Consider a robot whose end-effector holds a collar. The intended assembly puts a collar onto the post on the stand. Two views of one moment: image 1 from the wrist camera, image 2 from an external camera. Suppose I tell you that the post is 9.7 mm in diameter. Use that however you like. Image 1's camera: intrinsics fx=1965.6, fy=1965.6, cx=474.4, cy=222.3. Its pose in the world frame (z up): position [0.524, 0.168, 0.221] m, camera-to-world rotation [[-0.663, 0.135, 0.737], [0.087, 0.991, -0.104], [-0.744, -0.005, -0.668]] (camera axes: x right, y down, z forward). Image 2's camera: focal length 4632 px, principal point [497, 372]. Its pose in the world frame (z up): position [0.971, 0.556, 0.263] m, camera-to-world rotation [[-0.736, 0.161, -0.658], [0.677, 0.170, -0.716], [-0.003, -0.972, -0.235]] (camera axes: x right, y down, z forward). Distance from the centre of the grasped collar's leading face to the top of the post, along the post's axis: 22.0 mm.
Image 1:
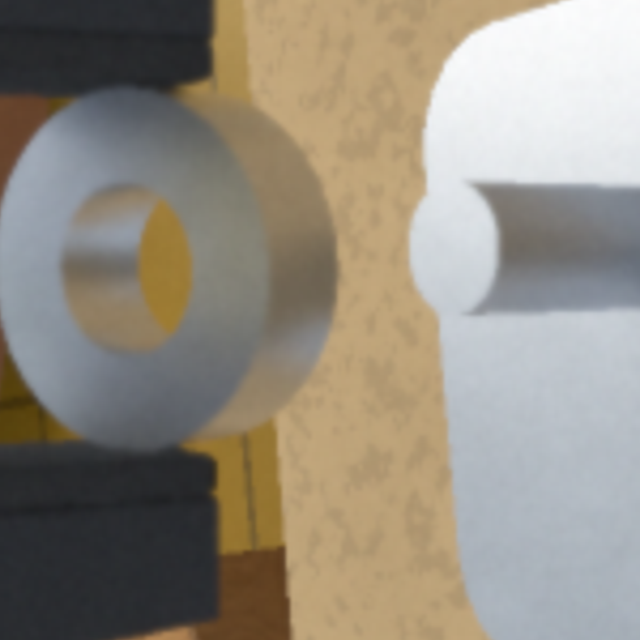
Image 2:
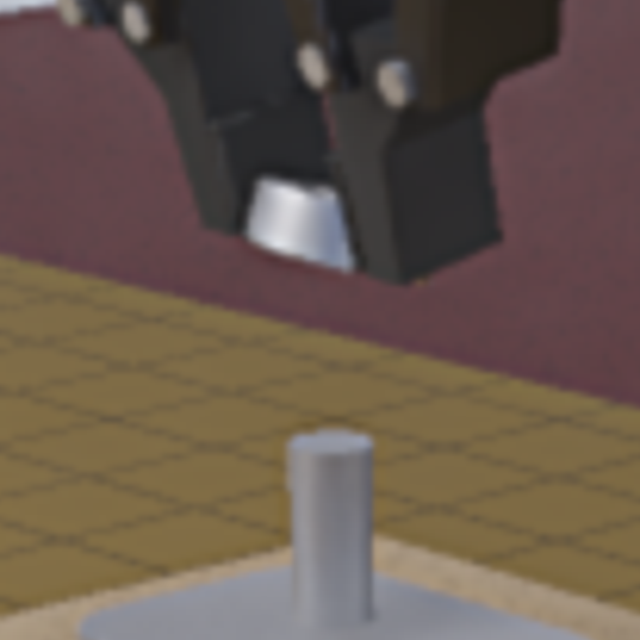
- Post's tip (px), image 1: [452, 248]
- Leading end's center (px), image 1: [200, 264]
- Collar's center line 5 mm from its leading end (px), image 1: [148, 268]
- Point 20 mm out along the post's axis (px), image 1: [221, 249]
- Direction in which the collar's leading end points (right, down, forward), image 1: [0.53, -0.02, 0.85]
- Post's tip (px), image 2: [331, 442]
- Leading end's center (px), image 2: [338, 259]
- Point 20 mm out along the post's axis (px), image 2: [329, 276]
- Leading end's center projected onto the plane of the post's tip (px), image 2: [340, 443]
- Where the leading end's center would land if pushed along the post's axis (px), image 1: [458, 262]
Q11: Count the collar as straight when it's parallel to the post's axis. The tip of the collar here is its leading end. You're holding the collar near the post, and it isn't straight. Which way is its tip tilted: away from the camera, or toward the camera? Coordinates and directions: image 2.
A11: toward
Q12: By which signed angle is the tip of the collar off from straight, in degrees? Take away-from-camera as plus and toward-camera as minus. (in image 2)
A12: -7°
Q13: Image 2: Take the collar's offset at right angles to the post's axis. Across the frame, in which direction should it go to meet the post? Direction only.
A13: left
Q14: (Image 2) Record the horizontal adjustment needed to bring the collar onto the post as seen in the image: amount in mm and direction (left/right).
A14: 1.1 mm left
